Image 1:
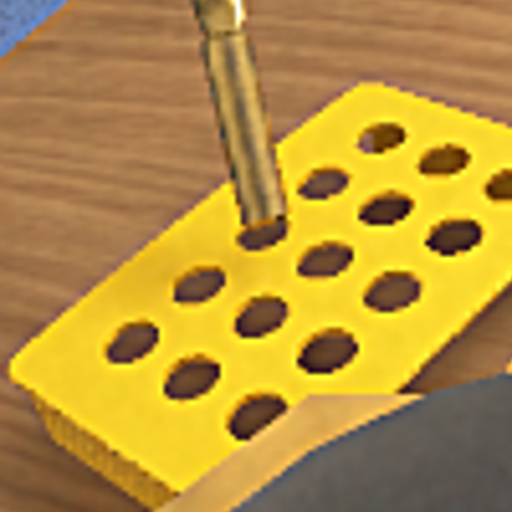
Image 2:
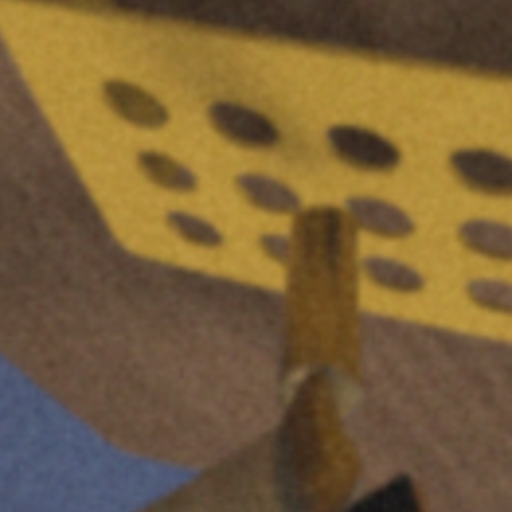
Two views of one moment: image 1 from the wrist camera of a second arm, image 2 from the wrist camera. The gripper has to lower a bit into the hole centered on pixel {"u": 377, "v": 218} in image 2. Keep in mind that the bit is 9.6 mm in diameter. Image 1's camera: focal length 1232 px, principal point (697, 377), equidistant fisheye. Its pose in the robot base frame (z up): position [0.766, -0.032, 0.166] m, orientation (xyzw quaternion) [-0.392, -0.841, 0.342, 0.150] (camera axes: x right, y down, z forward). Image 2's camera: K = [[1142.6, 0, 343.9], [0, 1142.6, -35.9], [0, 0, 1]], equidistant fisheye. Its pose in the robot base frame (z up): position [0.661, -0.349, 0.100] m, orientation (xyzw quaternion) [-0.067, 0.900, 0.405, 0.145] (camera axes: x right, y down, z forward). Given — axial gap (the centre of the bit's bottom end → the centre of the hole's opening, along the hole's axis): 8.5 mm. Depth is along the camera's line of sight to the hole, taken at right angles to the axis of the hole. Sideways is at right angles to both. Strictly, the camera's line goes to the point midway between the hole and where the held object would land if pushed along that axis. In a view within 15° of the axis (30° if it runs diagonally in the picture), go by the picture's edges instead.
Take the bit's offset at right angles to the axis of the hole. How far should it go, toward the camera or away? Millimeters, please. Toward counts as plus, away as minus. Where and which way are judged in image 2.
-7.2 mm
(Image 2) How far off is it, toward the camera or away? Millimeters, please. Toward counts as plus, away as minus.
+7.2 mm
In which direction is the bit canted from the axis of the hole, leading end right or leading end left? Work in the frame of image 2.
Left
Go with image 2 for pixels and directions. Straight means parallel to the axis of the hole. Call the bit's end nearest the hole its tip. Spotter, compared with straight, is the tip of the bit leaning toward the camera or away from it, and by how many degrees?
Away from the camera, 32°
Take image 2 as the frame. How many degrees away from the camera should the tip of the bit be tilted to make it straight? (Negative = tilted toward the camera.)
-32°
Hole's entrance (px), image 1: (324, 260)
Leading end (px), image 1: (267, 223)
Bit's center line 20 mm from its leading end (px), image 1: (243, 120)
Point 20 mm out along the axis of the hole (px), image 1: (301, 175)
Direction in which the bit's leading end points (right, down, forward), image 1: [0.20, 0.95, 0.23]
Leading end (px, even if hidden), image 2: (323, 229)
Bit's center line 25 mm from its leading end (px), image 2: (320, 340)
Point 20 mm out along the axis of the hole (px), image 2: (334, 335)
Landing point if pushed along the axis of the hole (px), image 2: (342, 180)
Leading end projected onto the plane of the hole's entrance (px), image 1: (278, 257)
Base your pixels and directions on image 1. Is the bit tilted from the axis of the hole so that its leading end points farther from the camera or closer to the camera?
Closer
